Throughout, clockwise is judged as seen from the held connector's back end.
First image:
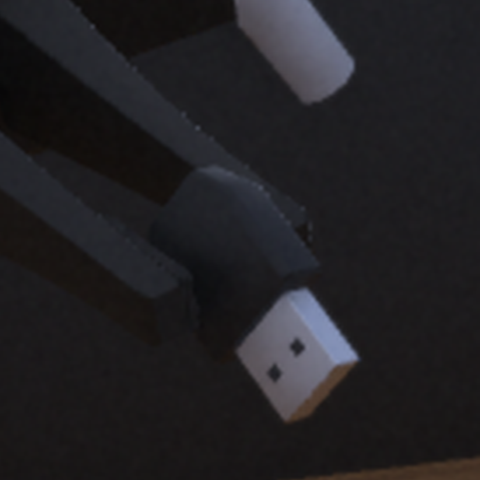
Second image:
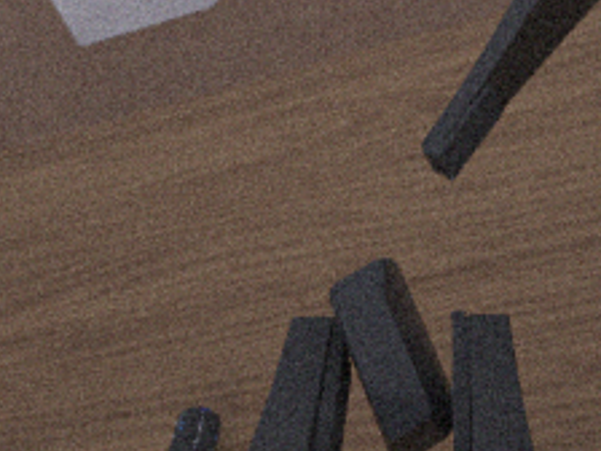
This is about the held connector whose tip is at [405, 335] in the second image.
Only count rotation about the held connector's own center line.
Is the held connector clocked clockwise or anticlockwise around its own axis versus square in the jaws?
Anticlockwise
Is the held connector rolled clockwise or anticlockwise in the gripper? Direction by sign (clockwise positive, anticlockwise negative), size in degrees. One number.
-27
